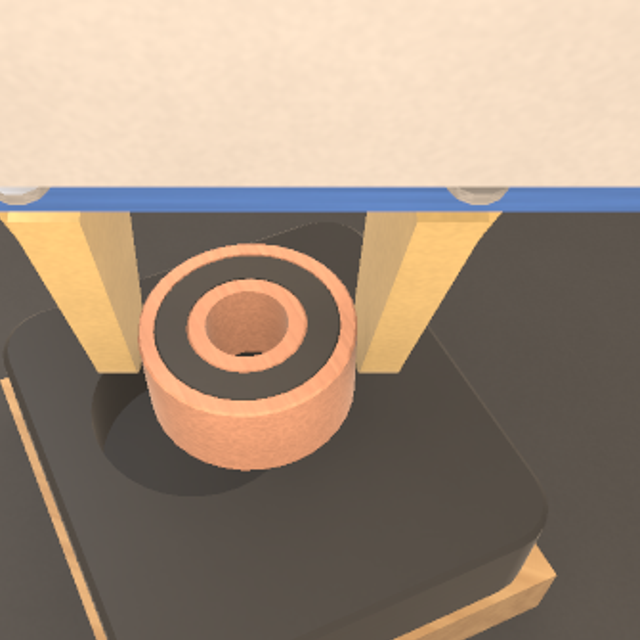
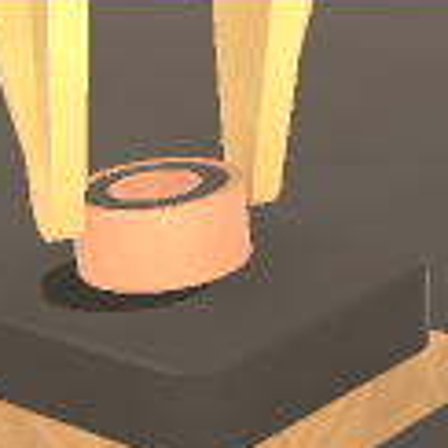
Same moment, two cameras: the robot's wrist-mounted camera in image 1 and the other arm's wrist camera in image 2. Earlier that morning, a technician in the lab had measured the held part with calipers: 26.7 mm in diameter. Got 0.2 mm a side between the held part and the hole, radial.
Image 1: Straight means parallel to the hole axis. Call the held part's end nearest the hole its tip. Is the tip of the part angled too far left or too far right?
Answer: Too far right
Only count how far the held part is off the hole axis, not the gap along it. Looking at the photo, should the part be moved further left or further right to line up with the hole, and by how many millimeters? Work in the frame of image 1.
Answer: Further left, 7.5 mm
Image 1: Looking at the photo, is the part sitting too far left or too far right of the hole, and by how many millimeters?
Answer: Too far right, 7.5 mm
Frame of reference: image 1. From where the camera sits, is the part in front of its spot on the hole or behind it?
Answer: behind
